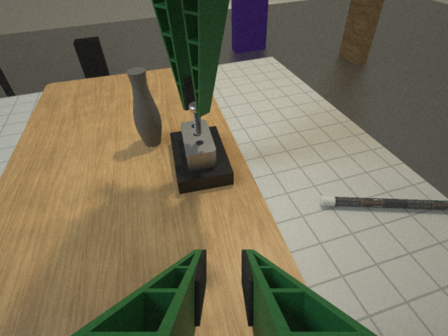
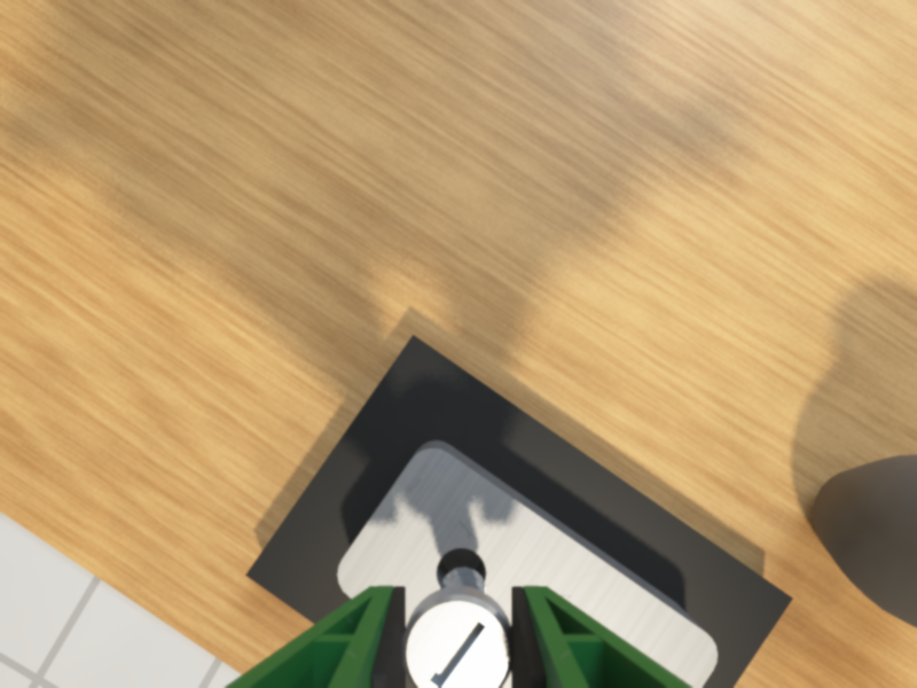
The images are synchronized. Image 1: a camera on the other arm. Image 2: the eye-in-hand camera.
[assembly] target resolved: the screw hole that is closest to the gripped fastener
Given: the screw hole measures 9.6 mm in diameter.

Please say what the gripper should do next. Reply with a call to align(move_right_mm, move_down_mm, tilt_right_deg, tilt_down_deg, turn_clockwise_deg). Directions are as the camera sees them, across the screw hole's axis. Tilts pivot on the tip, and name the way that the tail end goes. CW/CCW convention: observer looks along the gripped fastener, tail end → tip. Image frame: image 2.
align(-0.4, 0.0, 1, 0, 0)
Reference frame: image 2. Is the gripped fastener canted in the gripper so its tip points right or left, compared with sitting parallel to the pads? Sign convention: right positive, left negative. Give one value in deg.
2
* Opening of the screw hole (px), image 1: (199, 142)
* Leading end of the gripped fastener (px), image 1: (198, 133)
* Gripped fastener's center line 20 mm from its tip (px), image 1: (197, 117)
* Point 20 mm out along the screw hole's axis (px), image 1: (198, 127)
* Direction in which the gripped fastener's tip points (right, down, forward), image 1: [0.01, 0.75, 0.67]
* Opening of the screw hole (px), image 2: (461, 573)
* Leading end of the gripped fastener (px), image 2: (463, 589)
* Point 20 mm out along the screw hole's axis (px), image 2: (461, 599)
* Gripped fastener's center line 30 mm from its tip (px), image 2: (458, 640)
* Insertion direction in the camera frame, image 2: [0.00, 0.05, 1.00]
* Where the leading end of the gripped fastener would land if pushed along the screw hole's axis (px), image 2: (463, 573)
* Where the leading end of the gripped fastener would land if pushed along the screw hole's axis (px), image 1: (199, 142)
